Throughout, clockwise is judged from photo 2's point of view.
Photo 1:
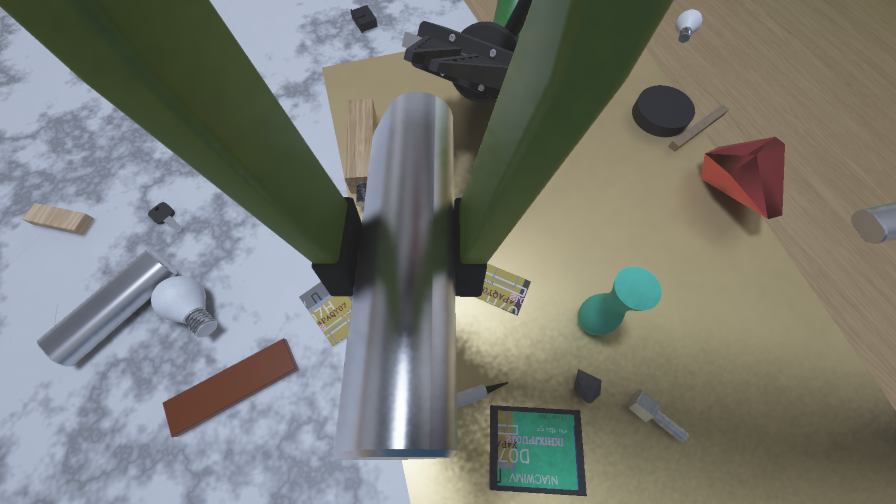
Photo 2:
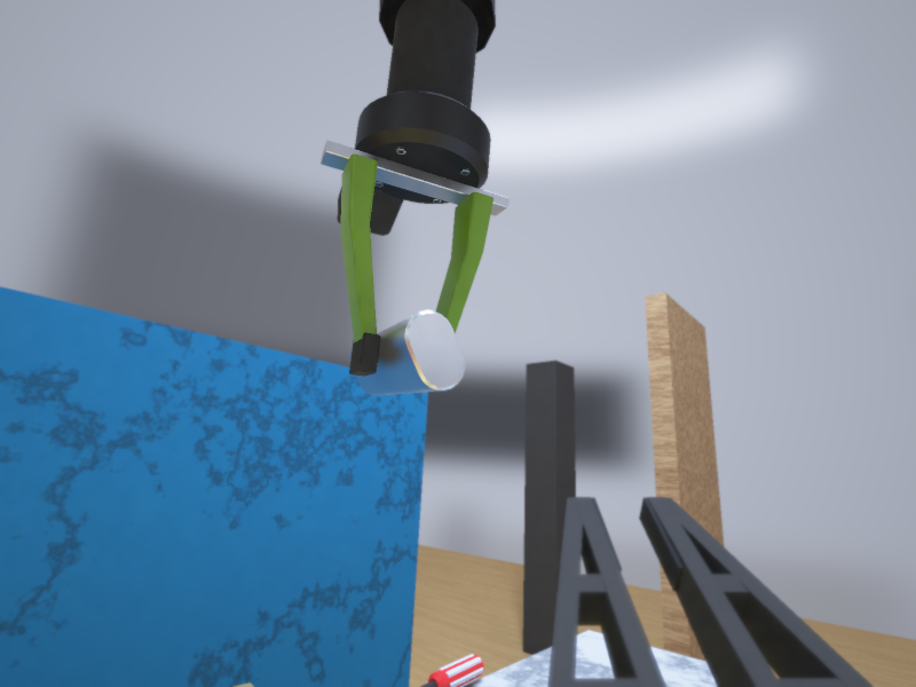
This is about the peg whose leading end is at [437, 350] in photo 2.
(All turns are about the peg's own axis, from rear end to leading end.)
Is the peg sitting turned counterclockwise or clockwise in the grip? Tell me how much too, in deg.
counterclockwise, 31°
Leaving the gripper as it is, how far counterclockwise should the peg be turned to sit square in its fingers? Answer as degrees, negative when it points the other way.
-31
